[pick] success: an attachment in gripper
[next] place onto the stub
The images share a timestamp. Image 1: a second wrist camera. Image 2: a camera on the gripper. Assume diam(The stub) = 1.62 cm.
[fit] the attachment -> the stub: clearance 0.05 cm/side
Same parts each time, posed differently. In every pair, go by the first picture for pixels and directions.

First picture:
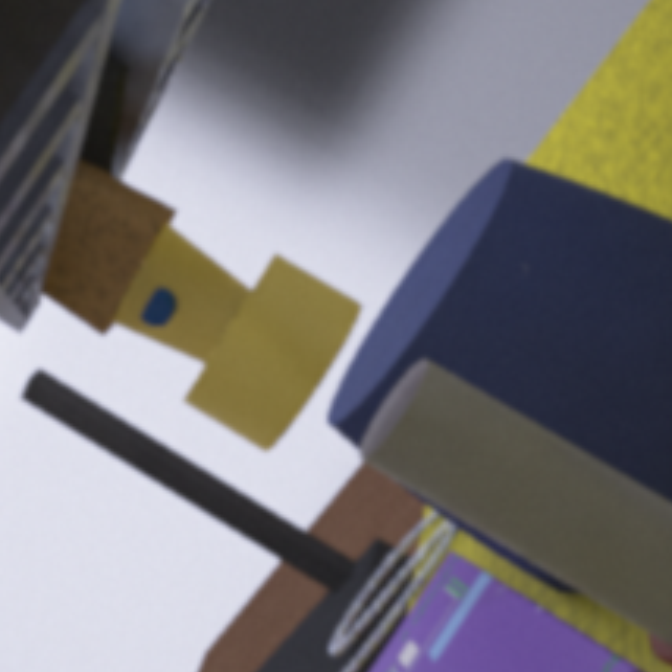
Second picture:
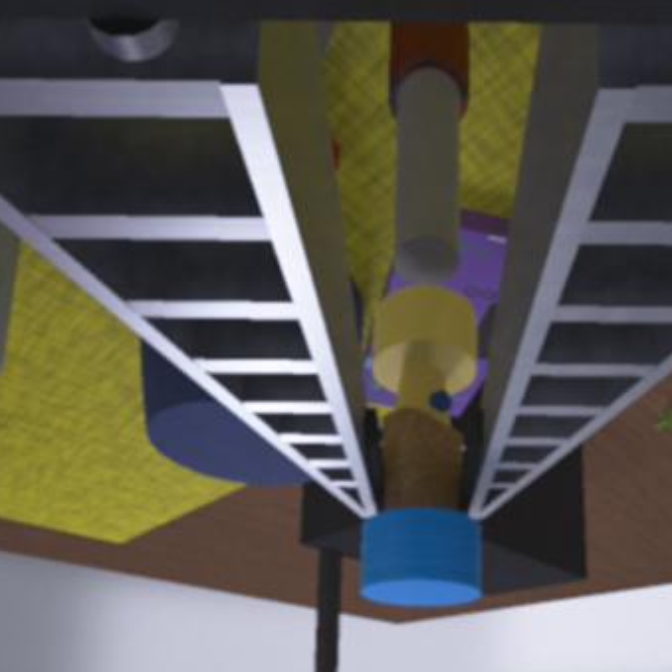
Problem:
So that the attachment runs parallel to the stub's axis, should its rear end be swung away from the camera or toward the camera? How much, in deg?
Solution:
0°
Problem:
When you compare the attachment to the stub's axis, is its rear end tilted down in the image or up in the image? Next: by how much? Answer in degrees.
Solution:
0°
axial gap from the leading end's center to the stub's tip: 10.7 mm

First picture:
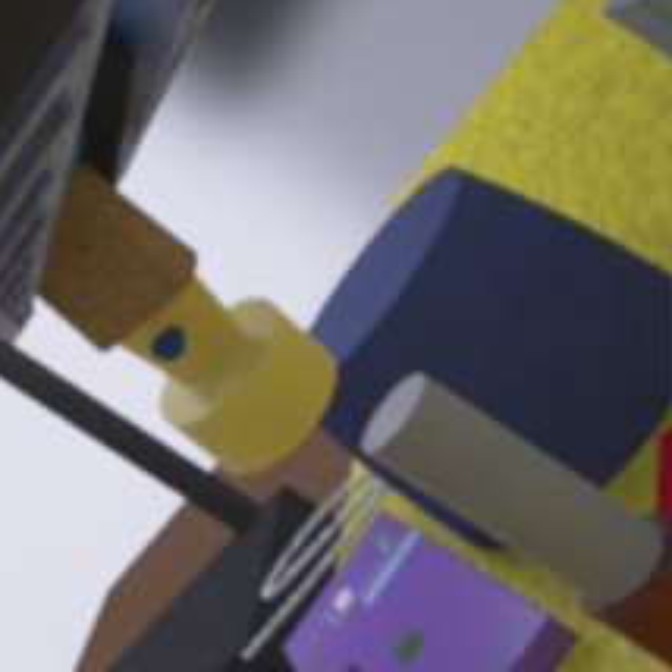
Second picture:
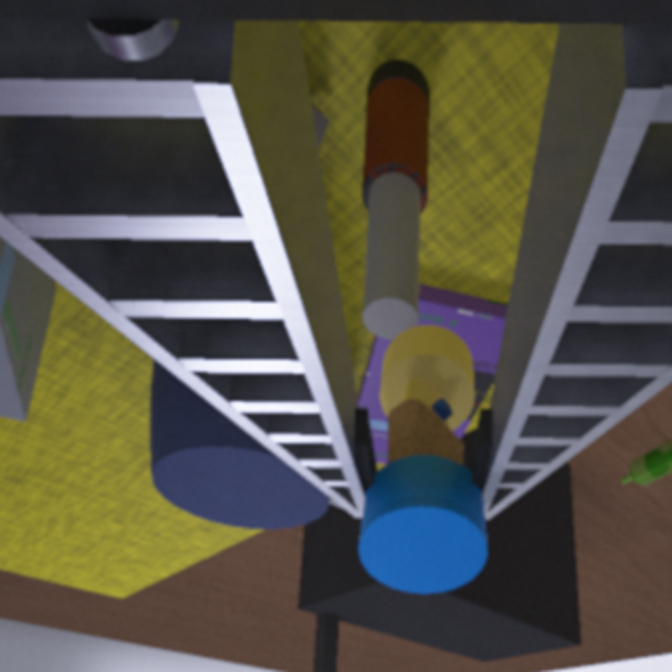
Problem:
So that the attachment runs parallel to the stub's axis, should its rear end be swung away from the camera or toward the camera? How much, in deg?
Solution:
away, 18°
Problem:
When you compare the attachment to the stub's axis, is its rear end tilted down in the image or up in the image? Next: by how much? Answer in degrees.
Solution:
up, 6°
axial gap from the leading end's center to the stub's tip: 17.6 mm

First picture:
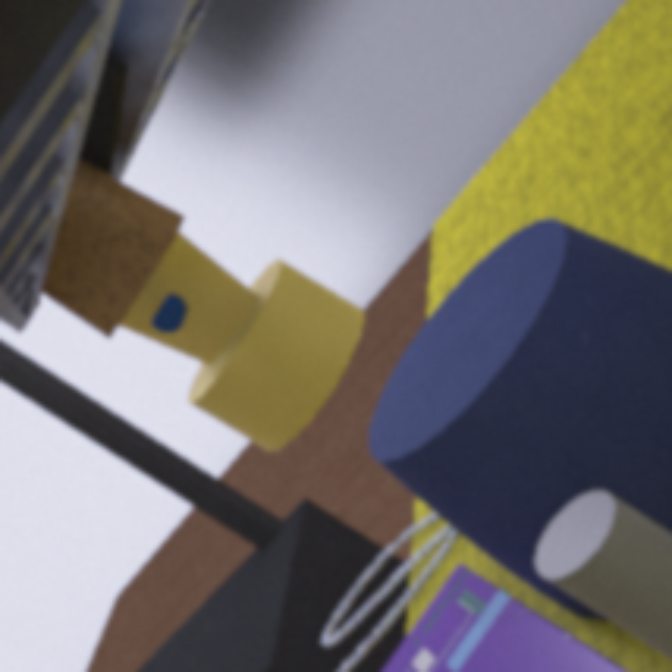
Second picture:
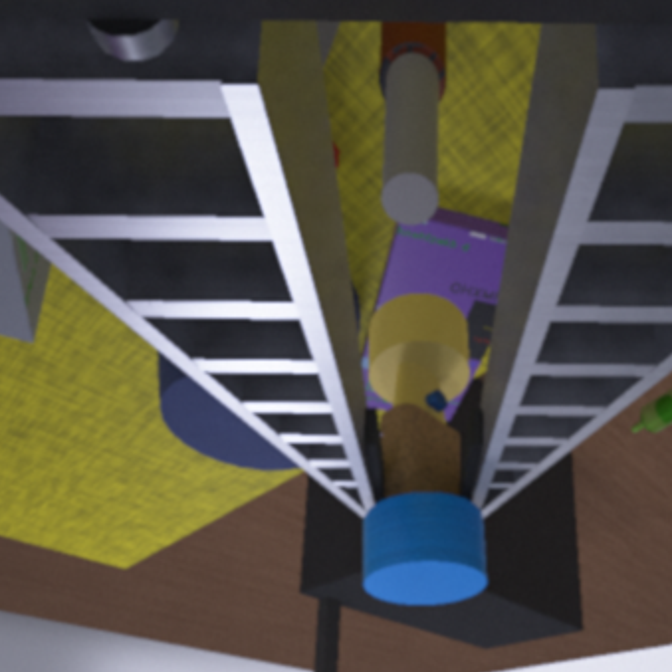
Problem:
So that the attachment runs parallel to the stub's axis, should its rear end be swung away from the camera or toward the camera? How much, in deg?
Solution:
away, 2°
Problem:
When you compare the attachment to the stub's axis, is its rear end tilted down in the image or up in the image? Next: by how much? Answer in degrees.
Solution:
down, 2°
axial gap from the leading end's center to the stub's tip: 47.9 mm

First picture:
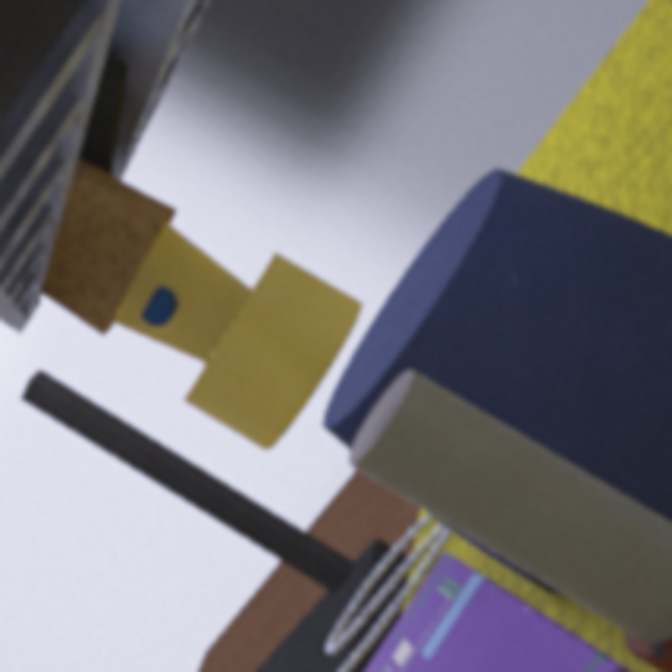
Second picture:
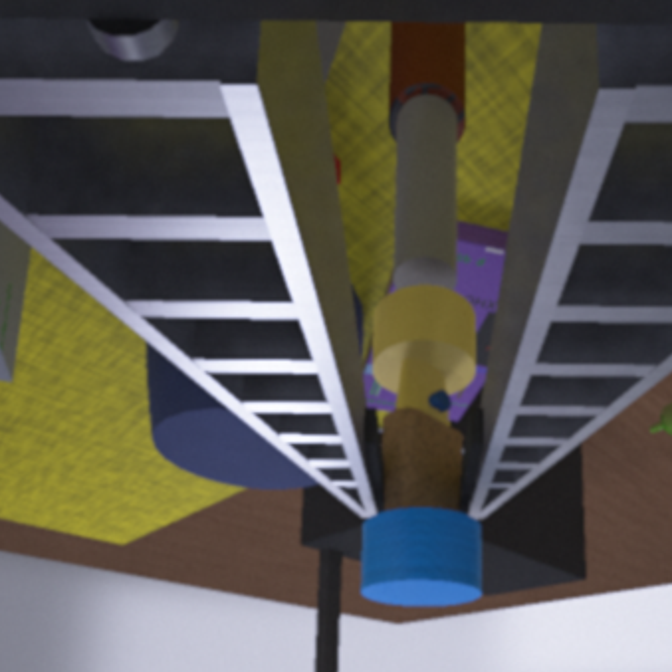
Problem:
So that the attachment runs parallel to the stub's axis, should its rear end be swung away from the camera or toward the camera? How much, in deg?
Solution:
0°
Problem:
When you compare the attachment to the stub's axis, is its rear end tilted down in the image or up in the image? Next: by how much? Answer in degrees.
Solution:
0°
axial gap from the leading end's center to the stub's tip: 11.0 mm

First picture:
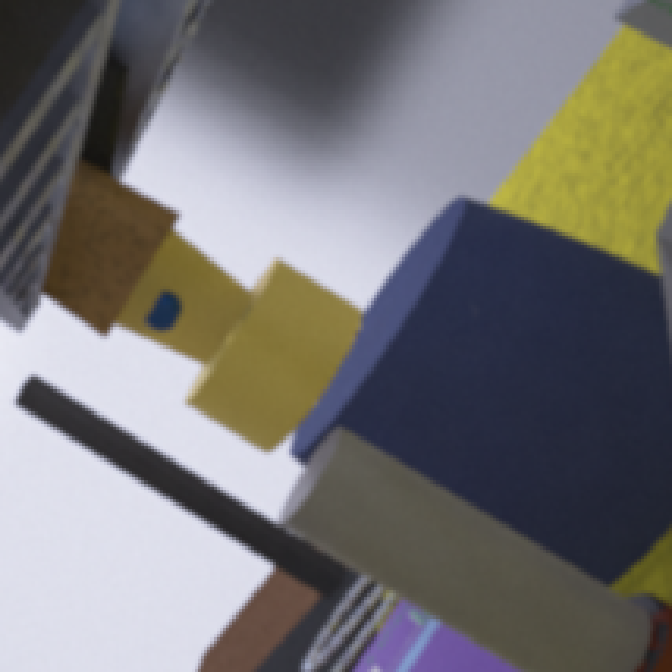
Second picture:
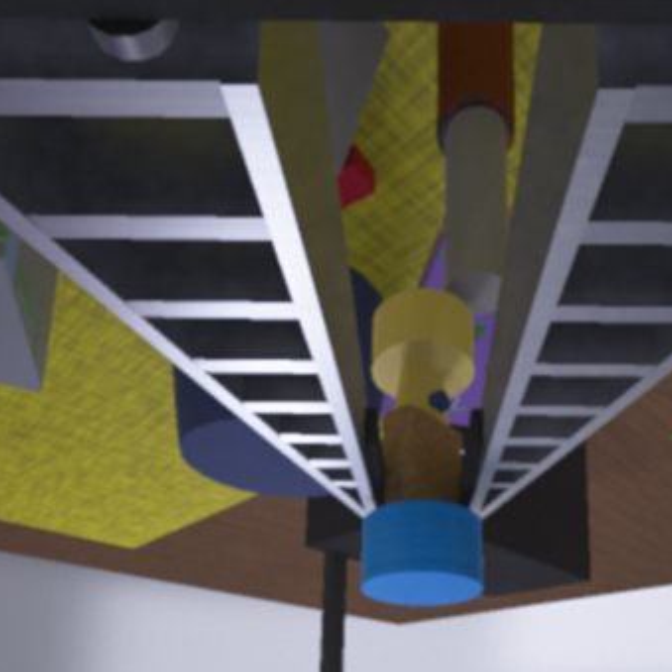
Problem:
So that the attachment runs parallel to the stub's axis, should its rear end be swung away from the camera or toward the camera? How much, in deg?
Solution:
away, 3°
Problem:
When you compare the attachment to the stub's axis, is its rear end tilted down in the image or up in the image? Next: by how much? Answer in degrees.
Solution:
up, 1°
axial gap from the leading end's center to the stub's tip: 5.9 mm

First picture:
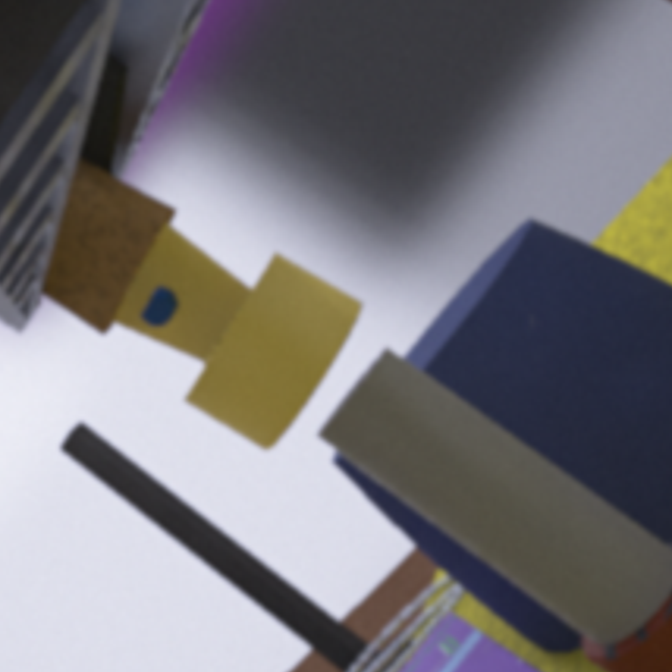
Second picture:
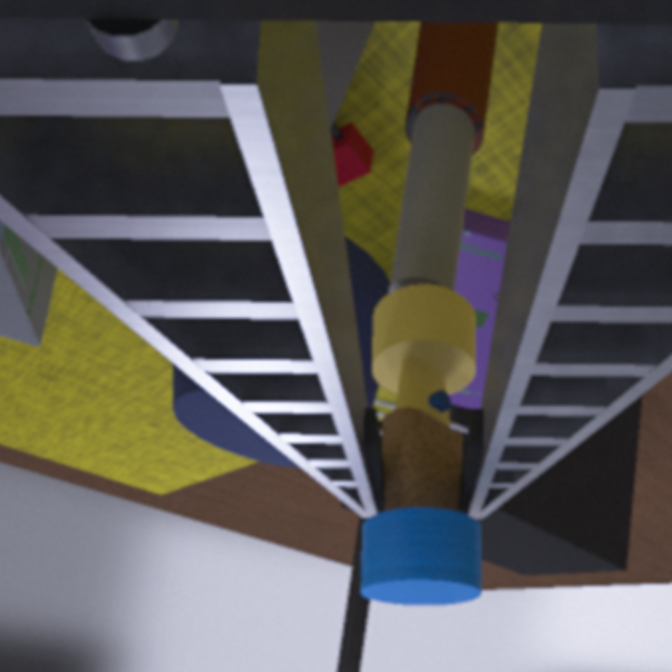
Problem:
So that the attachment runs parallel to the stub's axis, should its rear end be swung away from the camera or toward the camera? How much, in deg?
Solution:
away, 5°
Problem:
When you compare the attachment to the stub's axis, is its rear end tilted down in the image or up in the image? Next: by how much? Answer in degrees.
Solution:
down, 5°
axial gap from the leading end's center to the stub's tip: 5.4 mm
